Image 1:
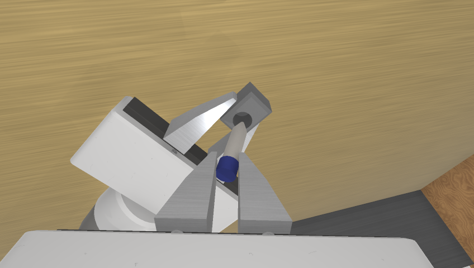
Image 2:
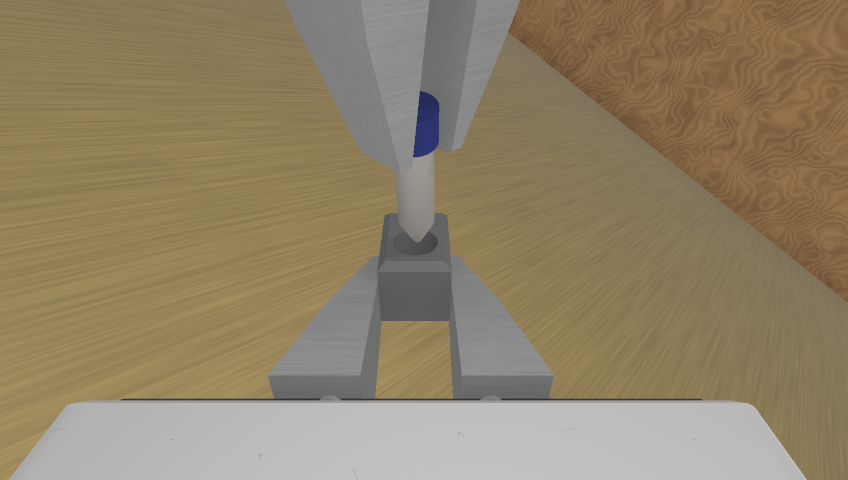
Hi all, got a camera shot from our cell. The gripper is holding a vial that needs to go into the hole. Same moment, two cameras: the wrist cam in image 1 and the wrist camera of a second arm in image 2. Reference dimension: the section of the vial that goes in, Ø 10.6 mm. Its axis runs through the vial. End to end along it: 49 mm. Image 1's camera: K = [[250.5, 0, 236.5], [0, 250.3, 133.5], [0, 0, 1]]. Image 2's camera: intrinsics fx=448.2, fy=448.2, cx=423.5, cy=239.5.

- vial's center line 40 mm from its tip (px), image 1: (228, 164)
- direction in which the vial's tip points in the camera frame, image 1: [0.22, -0.65, 0.72]
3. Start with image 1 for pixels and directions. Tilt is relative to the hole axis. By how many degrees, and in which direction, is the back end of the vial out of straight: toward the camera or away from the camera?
10.7°, away from the camera
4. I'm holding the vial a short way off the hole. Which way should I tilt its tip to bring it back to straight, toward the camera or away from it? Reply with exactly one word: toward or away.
away
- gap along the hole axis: 2 mm
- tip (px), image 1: (242, 123)
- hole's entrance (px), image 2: (415, 241)
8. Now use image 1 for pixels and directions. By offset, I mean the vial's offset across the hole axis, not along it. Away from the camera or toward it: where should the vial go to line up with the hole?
Toward it
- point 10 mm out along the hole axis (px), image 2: (415, 215)
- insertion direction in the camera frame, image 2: [0.00, 0.82, 0.58]
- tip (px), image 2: (417, 239)
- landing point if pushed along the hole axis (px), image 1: (242, 122)
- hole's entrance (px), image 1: (242, 120)
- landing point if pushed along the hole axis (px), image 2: (417, 243)
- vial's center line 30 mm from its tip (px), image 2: (414, 168)
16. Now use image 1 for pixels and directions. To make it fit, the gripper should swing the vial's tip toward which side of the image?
Left
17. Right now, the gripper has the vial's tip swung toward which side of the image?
Right
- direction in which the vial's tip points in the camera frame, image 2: [0.02, 0.61, 0.79]
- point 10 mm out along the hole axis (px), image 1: (242, 127)
